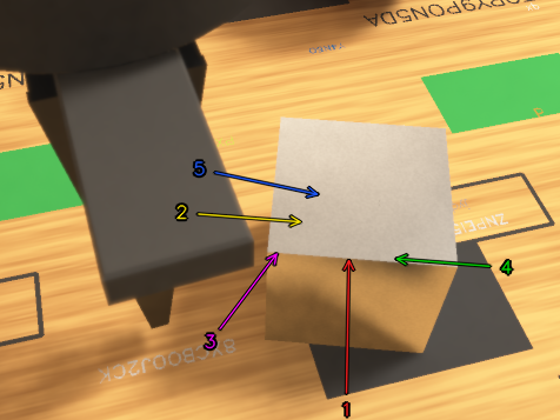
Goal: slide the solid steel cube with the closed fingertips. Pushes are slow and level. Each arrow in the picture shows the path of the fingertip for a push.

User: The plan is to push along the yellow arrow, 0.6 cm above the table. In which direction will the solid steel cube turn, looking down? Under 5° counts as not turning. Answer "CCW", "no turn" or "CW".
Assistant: CW
